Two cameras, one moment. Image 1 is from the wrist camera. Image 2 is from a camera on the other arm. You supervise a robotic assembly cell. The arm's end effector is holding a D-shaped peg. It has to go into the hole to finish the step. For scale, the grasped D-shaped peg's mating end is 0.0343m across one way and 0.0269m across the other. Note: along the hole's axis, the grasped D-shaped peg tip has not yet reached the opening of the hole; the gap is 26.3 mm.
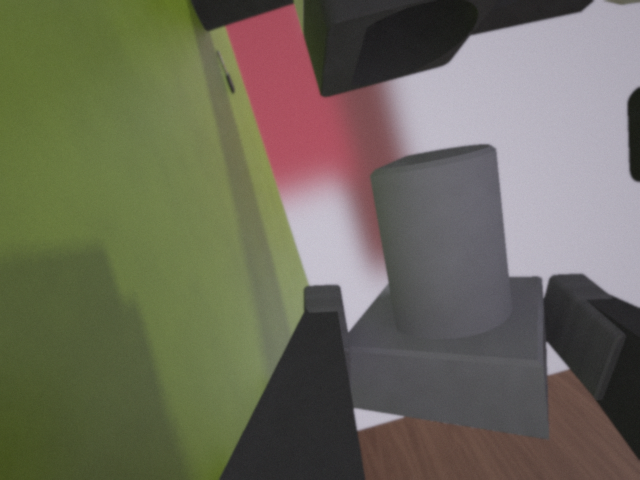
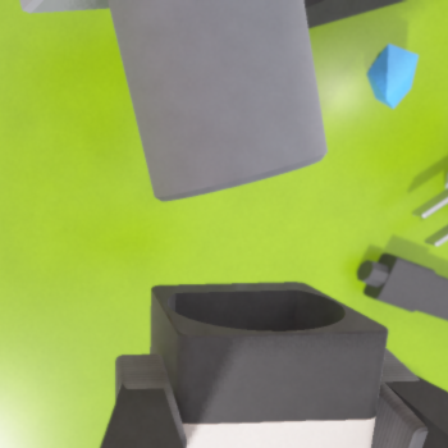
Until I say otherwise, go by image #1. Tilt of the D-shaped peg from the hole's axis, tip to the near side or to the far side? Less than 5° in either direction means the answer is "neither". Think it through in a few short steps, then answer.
If it were straight, the D-shaped peg would be seen about 82° from end-on
It's seen about 95° from end-on
Its back end leans 95 - 82 = 13° to the far side, so its tip points to the near side
So: Near side

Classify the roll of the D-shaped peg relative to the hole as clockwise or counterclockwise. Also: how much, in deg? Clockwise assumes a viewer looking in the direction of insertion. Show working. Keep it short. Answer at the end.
Across its tip, its midline runs from (378, 164) to (473, 148)
Matched to the hole, that would run from (377, 166) to (469, 146)
So it's rolled about 34° counterclockwise
So: 34° counterclockwise

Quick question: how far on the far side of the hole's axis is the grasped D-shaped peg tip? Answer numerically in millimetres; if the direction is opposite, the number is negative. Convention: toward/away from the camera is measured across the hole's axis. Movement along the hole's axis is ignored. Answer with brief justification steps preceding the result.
Image #1: tip at (423, 156), hole at (400, 49)
Image #2: tip at (237, 180), hole at (252, 304)
Let g be the gap along the axis, d the offset away from image #1's camera, and s the offset to the right in image #1
s ≈ -1.8 mm
In image #1 it looks 26.1 mm out along the axis: 0.93 g + 0.37 d = 26.1
In image #2 it looks -4.7 mm across the axis (right is positive): -0.77 d + 0.63 s = -4.7
Solving: g = 26.2 mm, d = 4.6 mm
So: 4.6
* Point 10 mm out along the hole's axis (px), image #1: (411, 88)
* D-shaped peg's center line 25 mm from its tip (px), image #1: (436, 248)
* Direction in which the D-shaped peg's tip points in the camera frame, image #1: [-0.20, -0.95, -0.23]
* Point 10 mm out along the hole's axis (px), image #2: (255, 258)
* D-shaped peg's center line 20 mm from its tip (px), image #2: (216, 79)
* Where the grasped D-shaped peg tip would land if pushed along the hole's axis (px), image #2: (229, 304)
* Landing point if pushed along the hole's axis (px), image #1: (395, 58)
